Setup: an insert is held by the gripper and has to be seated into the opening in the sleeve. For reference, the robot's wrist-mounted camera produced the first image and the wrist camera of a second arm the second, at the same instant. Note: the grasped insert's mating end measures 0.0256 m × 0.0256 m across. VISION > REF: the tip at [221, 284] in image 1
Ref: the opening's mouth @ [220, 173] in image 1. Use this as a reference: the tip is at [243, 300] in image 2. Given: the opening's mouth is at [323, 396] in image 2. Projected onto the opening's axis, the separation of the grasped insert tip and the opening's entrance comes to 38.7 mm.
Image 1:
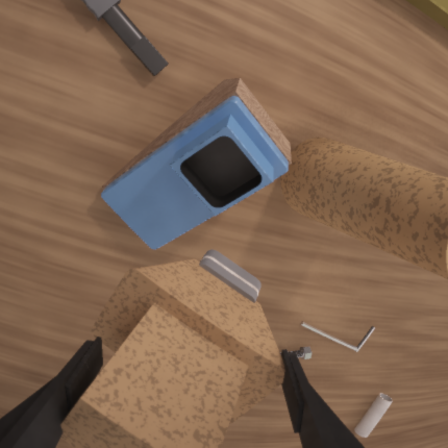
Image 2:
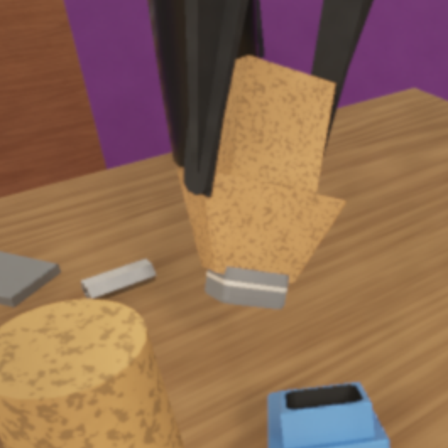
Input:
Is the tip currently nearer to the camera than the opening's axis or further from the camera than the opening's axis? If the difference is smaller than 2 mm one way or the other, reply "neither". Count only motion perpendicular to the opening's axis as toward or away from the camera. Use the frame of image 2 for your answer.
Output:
further

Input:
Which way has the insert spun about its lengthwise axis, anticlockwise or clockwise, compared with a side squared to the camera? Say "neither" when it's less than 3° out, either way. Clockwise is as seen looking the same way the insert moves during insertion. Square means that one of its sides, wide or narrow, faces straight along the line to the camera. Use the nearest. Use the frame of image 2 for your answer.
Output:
anticlockwise

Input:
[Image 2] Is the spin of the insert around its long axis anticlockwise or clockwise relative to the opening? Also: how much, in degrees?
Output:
anticlockwise, 21°

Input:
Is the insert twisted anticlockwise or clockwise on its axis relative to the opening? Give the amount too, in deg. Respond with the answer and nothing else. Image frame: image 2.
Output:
anticlockwise, 21°

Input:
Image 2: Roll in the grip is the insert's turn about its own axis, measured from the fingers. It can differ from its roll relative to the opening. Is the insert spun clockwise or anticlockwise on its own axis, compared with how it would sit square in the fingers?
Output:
clockwise

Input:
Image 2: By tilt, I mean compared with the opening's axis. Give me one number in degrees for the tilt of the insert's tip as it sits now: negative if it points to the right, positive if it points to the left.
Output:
+15°
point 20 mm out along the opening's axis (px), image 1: [214, 197]
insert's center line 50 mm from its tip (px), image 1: [178, 363]
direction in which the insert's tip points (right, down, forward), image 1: [0.20, -0.18, 0.96]
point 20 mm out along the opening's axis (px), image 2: [318, 346]
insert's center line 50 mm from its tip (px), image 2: [264, 175]
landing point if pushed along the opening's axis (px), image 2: [254, 394]
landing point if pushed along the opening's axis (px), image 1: [230, 229]
